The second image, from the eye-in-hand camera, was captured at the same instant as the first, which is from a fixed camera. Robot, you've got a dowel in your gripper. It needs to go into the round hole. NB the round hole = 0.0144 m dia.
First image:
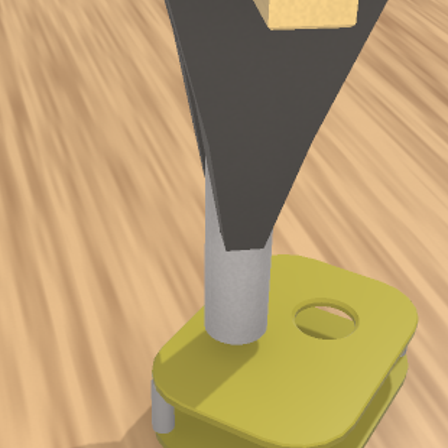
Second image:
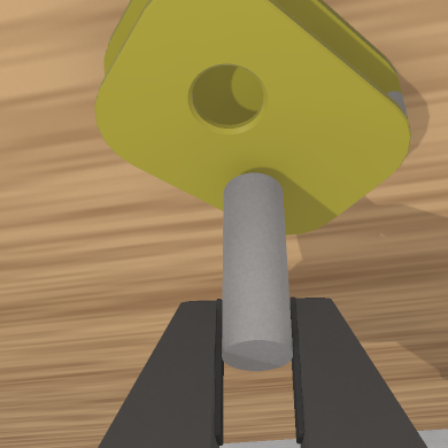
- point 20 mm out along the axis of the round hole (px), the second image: (226, 174)
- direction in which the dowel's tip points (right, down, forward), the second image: [-0.02, -0.88, 0.47]
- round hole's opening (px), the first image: (325, 318)
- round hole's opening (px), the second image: (227, 101)
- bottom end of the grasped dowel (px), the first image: (235, 324)
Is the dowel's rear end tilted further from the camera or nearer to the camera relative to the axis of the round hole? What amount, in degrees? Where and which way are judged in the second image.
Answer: further, 1 deg
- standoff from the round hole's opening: 3.8 mm
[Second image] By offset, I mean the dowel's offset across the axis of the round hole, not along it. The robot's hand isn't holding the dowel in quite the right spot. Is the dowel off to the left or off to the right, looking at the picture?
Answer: It's off to the right.
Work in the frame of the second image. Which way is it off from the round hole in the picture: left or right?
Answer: Right
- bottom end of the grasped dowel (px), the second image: (253, 195)
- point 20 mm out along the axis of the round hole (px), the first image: (334, 246)
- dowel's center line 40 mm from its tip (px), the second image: (257, 348)
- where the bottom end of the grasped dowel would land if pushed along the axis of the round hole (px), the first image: (235, 337)
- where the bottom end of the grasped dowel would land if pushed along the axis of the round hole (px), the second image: (253, 183)
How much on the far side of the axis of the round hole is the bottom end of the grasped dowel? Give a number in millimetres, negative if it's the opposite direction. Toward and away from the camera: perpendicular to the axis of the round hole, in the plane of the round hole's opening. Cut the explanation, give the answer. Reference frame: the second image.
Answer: 22.0
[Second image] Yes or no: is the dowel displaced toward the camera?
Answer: No
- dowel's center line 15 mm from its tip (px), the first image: (237, 269)
